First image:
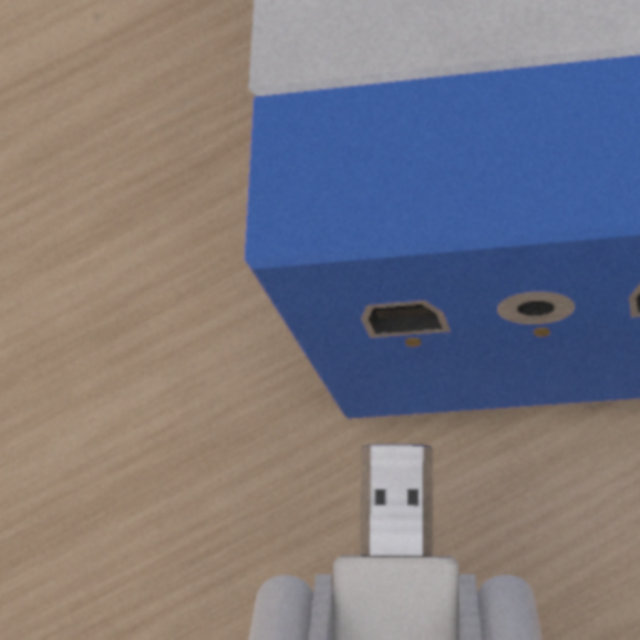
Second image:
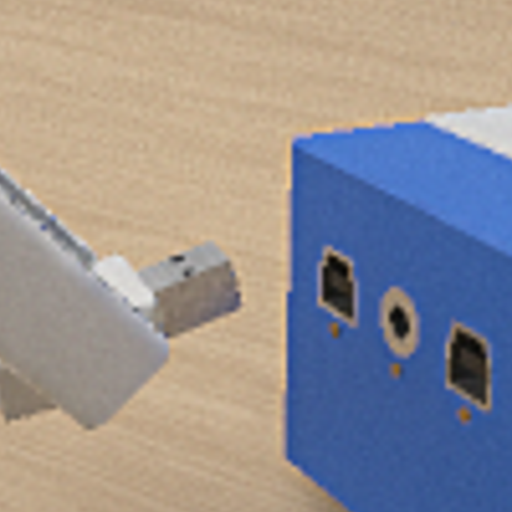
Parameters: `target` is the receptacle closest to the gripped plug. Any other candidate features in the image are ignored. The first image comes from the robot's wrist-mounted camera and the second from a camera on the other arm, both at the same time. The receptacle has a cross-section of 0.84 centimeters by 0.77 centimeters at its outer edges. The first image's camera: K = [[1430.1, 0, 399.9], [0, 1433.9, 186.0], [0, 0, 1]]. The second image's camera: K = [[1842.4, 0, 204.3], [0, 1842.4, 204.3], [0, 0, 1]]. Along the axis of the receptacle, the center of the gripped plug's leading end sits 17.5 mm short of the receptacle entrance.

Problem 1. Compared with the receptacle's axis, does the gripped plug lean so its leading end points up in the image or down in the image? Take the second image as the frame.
Up
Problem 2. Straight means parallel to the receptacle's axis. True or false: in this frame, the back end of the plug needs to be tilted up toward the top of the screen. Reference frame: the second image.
True
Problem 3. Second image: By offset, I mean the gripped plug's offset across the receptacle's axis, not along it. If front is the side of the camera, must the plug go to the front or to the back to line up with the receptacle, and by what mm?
To the back, 1.8 mm.
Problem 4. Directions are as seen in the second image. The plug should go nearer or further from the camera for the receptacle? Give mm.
Further, 1.8 mm.
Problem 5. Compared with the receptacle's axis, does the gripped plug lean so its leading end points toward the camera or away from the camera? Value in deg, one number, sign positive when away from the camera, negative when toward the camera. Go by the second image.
-10
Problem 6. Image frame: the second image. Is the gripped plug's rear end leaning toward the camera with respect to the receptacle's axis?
No
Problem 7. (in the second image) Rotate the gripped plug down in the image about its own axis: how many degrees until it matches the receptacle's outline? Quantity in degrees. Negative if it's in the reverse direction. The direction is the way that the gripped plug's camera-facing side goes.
-11
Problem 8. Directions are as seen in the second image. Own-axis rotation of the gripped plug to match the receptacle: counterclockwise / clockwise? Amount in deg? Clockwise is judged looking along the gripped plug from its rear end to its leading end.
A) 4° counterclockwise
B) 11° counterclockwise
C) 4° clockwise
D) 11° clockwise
B
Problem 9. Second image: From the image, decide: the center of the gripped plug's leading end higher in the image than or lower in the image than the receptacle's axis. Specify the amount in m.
0.0041 m higher
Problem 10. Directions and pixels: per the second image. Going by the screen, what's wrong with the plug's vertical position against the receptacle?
It's high
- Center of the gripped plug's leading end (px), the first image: (397, 445)
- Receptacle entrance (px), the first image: (403, 318)
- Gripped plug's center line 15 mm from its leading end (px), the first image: (396, 585)
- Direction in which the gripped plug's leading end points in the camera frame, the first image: [0.01, -0.97, 0.23]
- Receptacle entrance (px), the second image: (337, 284)
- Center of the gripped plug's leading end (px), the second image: (225, 271)
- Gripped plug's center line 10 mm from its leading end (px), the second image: (158, 299)
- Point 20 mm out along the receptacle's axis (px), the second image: (208, 305)
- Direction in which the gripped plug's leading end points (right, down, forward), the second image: [0.89, -0.36, 0.27]
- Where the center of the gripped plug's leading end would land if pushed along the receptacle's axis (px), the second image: (339, 253)
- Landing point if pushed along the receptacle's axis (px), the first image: (397, 303)
